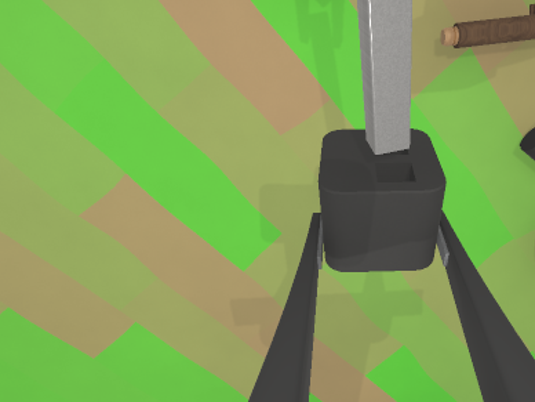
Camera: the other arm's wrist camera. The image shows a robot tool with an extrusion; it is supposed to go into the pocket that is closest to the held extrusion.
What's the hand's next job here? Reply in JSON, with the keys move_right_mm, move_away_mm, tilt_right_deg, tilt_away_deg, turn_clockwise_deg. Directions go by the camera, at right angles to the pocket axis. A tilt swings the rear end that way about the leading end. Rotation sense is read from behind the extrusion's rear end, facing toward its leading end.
{"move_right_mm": 2.6, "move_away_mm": 0.4, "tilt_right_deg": 4, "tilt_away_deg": 2, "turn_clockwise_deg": 13}

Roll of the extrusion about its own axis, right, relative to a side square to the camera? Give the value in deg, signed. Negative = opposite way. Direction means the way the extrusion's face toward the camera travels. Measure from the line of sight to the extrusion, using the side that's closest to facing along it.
17.1
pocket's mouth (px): (394, 172)
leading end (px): (387, 143)
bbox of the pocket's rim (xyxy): [374, 162, 416, 182]
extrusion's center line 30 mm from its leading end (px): (384, 24)
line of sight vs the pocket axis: 59.4°
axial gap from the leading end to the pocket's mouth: 0.0094 m
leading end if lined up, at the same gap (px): (396, 143)
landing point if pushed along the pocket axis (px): (386, 172)
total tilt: 4.3°
